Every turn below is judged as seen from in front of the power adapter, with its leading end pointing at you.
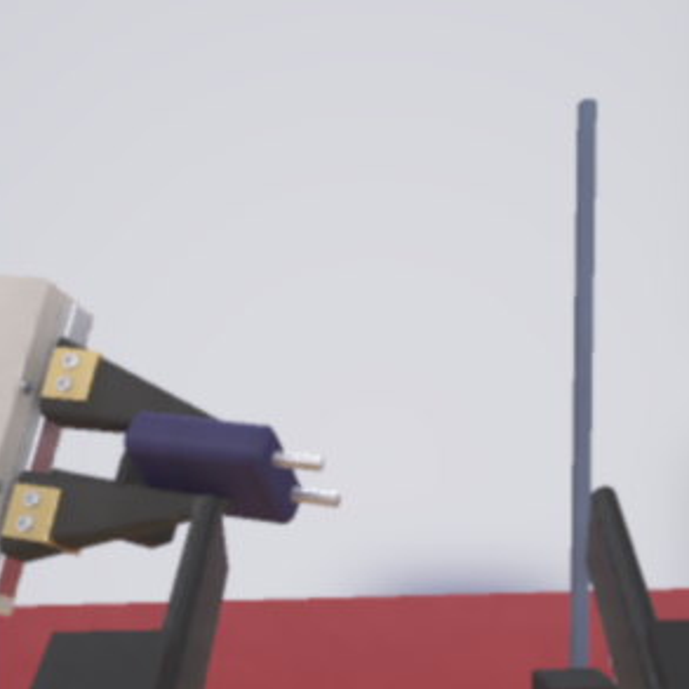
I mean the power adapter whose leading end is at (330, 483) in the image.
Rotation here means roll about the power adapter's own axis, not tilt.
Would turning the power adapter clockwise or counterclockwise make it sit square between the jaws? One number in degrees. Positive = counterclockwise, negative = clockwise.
18.4
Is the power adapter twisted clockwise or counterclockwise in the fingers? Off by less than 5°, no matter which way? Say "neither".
clockwise
